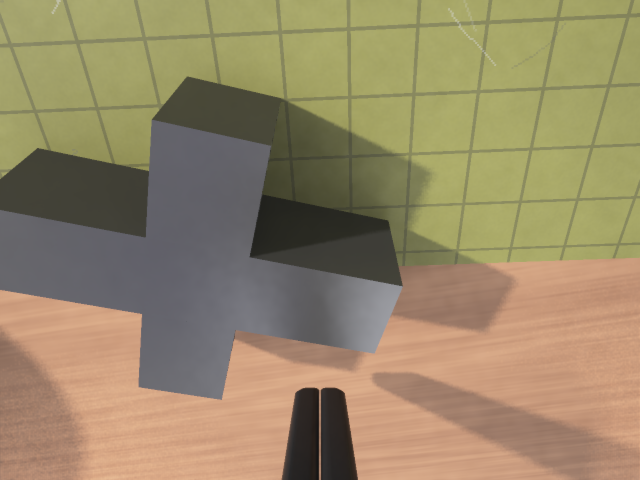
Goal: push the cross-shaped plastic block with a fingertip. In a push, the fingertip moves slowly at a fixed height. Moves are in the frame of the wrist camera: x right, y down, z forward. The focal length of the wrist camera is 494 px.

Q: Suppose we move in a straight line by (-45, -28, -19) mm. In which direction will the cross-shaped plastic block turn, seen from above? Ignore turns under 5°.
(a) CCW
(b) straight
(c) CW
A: c

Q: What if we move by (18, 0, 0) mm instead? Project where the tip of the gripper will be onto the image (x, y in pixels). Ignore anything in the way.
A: (390, 393)
